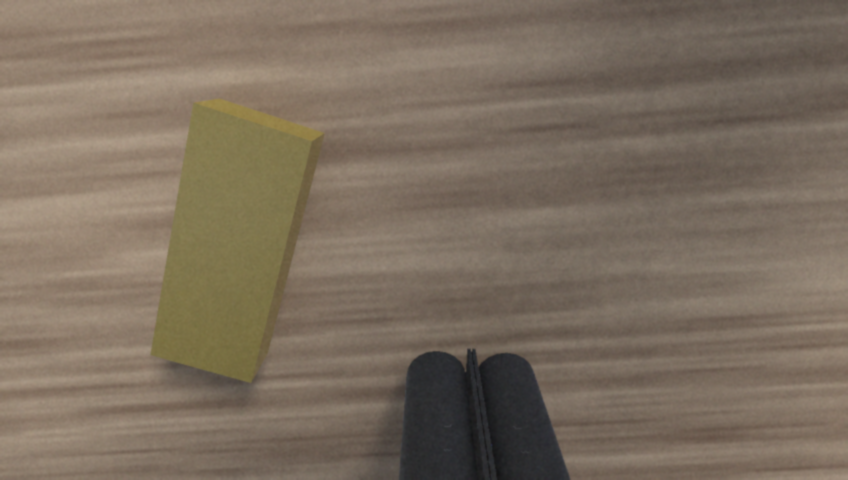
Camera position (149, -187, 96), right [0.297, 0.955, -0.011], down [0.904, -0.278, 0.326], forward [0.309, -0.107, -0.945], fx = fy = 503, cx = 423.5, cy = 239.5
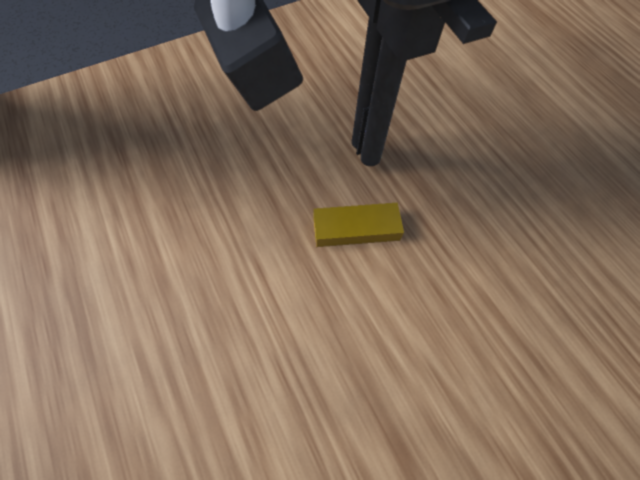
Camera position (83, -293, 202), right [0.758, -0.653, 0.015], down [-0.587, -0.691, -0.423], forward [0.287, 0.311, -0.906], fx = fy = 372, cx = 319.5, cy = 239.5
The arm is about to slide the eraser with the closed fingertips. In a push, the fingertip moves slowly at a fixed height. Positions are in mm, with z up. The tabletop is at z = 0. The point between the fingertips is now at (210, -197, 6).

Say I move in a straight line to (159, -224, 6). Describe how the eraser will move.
It slides, and turns counterclockwise by about 35° (seen from above).

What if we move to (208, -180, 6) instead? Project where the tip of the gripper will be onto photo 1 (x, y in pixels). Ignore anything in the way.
(547, 347)

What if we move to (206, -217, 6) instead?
(371, 383)

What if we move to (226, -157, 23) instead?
(716, 448)

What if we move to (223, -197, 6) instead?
(485, 424)
